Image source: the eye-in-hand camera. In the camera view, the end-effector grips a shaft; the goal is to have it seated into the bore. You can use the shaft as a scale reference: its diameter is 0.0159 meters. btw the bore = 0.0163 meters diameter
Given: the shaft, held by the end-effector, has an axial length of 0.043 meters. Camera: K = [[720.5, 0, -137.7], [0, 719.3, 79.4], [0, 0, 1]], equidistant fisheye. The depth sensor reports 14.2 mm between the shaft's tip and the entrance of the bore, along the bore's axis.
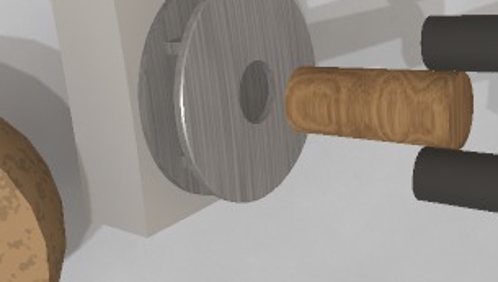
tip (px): [302, 99]
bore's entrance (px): [258, 92]
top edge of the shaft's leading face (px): [304, 66]
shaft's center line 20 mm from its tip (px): [371, 104]
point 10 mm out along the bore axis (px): [288, 94]
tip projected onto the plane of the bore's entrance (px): [257, 96]
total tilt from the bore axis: 0 deg
